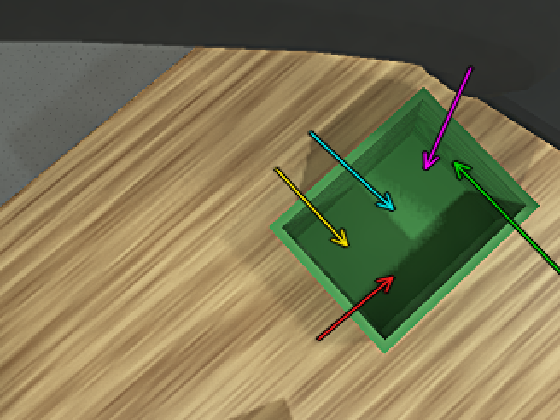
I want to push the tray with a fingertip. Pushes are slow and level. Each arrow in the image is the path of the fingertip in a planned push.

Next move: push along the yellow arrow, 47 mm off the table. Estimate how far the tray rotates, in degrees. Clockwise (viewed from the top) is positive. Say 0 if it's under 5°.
-31
